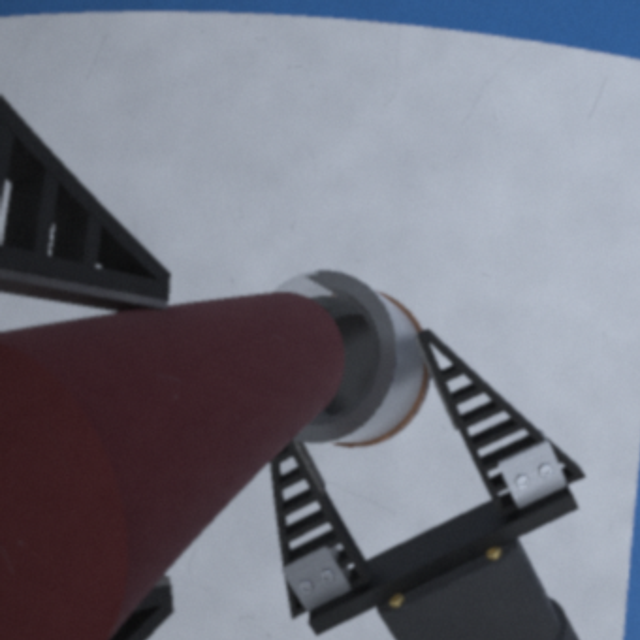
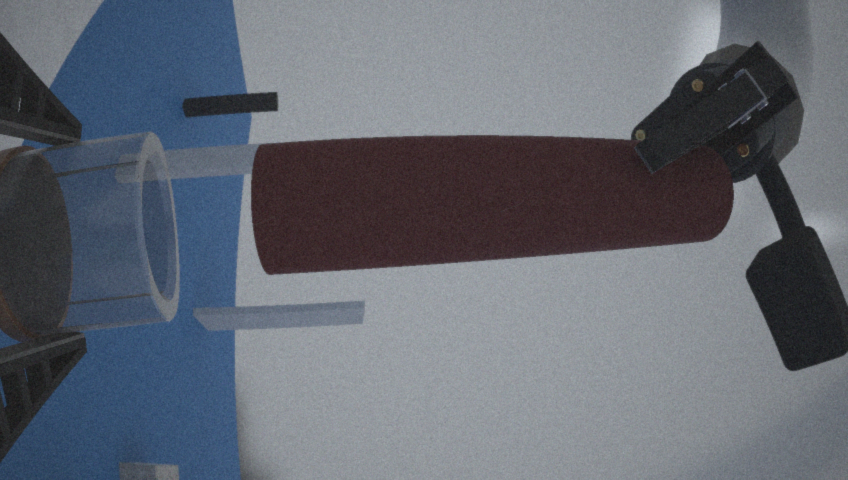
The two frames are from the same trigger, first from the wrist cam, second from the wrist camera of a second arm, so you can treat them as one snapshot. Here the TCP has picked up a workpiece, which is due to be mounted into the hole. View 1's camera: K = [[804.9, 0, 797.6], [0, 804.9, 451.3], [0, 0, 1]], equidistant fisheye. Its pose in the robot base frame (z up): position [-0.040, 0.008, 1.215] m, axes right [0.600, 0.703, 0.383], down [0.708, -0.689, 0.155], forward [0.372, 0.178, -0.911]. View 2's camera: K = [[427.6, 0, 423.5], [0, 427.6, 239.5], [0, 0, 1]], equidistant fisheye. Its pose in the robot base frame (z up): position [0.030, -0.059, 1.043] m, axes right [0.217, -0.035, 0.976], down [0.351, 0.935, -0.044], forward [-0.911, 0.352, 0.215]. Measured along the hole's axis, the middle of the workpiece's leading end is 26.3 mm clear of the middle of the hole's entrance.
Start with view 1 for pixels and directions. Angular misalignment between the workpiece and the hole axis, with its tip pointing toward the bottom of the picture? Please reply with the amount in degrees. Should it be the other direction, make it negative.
-9
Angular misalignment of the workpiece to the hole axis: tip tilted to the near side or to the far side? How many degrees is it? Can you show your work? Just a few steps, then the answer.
Tip at (282, 359)
50 mm back along its center line: (217, 391)
If it were straight, that would be at (182, 332)
The difference has a component of 45.0 px to the near side
At about 4.85 px/mm, that's 45.0 / 4.85 = 9.3 mm
Its rear end leans asin(9.3 / 50) = 11° that way, so its tip points to the far side
Final answer: 11° to the far side
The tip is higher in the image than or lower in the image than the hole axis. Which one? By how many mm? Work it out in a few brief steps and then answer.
Tip at (282, 359), hole at (316, 355)
Gap along the axis ≈ 26.3 mm
Pushed straight in, it lands at (317, 368)
Its miss has a component of 12.2 px toward the bottom of the picture
Scale that way ≈ 3.93 px/mm
Offset = 12.2 / 3.93 = 3.1 mm
Final answer: 3.1 mm lower
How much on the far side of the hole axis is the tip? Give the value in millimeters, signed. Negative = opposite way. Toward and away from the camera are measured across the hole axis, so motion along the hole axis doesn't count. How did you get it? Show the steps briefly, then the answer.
View 1: tip at (282, 359), hole at (316, 355)
View 2: tip at (266, 209), hole at (161, 226)
Let g be the gap along the axis, d the offset away from view 1's camera, and s the offset downward in view 1
s ≈ 3.1 mm
In view 1 it looks 7.7 mm out along the axis: 0.34 g + 0.94 d - 0.02 s = 7.7
In view 2 it looks 25.0 mm out along the axis: 0.98 g + 0.14 d - 0.16 s = 25.0
Solving: g = 26.2 mm, d = -1.2 mm
Final answer: -1.2
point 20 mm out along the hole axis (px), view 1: (290, 347)
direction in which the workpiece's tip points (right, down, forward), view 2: [-0.99, 0.06, -0.16]
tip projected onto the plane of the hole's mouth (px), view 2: (157, 221)
